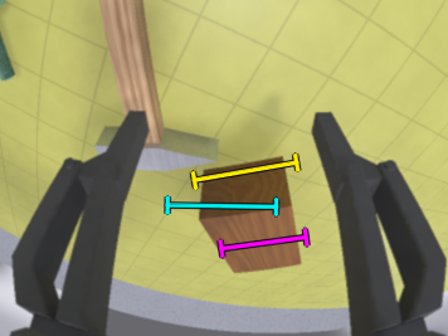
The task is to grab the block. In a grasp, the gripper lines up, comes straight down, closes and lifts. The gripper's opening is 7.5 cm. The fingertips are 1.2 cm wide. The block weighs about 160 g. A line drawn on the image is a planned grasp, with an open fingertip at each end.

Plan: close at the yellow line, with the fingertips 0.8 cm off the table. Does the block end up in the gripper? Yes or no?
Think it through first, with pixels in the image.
Open fingertips: [194, 180] and [296, 162]
Way in: clear.
The fingers overlap it by 3.7 cm from their tips.
Width at the pads: 5.9 cm
Once gripped, the pads press on it head-on.
Weight: about 160 g
Center of mass: [256, 223], 4.8 cm horizontally from the middle of where it's gripped
The pads can hold that.
Answer: Yes
